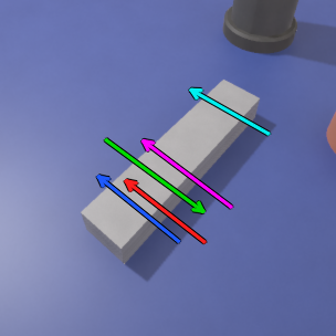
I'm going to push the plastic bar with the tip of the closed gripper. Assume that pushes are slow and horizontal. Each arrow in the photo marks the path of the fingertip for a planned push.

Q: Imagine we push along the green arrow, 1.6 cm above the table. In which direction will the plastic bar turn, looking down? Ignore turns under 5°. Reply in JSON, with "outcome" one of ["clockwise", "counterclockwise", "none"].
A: {"outcome": "counterclockwise"}
